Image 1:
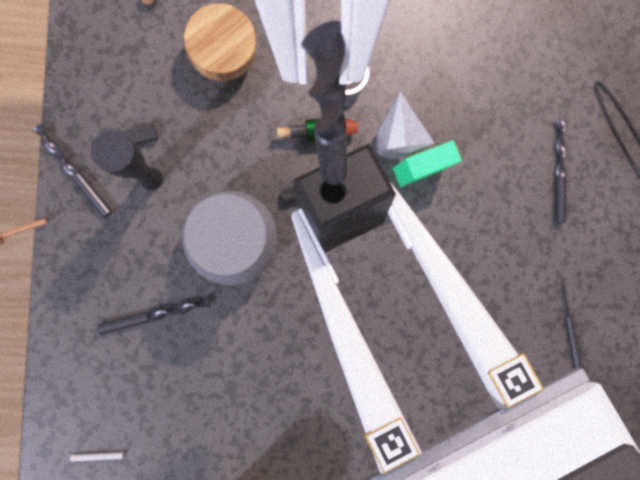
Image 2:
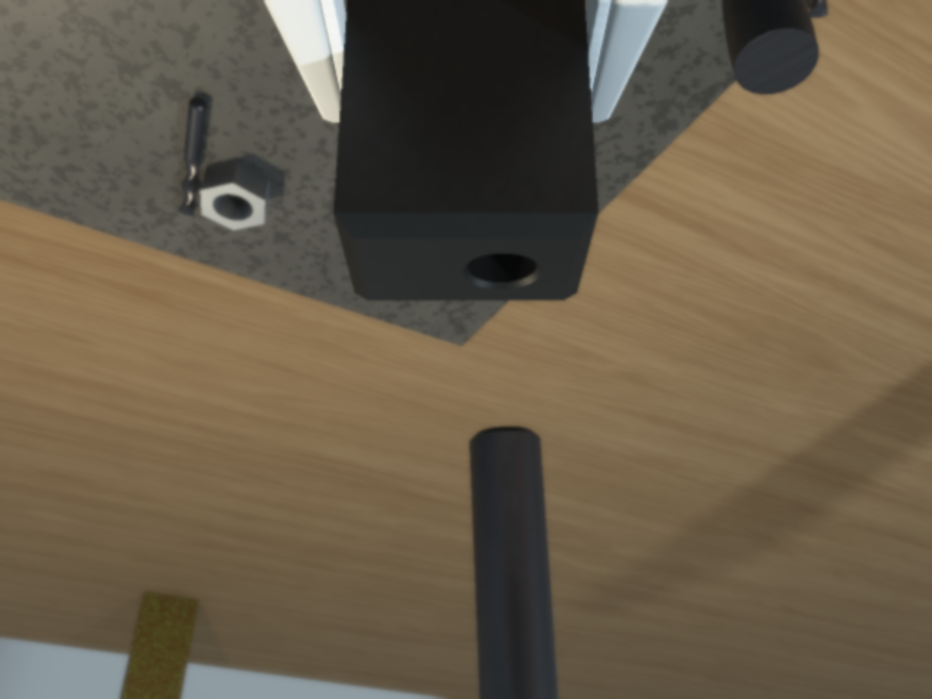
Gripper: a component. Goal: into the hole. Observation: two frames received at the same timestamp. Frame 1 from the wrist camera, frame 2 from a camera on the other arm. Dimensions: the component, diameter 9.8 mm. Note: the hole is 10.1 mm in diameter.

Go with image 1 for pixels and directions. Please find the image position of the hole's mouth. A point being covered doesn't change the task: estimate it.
[333, 190]
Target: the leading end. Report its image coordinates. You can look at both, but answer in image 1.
[333, 172]
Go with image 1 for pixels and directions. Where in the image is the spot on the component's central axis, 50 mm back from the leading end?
[329, 121]
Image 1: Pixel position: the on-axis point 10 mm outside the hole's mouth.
[333, 183]
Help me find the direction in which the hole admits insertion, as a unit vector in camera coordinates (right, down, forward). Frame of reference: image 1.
[0.01, 0.19, 0.98]
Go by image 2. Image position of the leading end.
[504, 433]
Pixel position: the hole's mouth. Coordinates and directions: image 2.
[502, 271]
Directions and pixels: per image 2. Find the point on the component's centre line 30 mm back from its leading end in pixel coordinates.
[517, 667]
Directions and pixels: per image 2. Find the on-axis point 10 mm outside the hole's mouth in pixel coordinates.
[503, 334]
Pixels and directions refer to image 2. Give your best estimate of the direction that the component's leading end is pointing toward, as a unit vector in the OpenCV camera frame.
[-0.04, -0.93, 0.36]
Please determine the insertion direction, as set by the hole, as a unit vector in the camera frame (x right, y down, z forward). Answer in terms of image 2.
[0.00, -0.93, 0.38]
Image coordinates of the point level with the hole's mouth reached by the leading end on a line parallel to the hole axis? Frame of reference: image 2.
[501, 272]
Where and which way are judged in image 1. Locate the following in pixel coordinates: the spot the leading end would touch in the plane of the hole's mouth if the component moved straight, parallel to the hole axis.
[333, 190]
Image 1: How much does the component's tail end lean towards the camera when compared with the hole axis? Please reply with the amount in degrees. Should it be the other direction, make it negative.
0
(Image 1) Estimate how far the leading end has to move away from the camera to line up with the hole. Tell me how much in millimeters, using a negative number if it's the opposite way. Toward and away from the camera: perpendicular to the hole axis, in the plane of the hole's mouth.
0
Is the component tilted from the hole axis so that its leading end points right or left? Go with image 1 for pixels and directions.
Right
